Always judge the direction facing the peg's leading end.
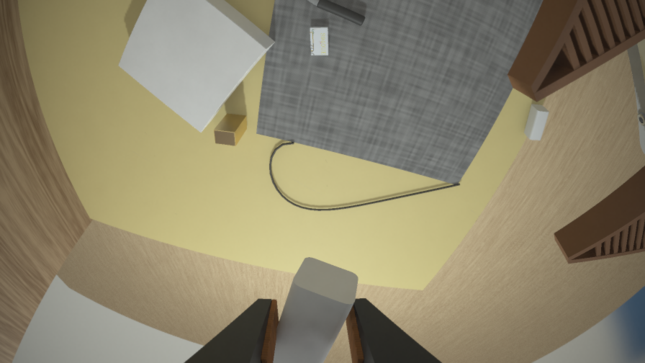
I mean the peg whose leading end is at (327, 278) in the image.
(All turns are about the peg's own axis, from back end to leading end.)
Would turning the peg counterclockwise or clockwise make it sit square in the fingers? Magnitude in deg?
13 degrees counterclockwise

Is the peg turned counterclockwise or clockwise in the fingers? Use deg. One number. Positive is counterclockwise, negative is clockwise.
-13
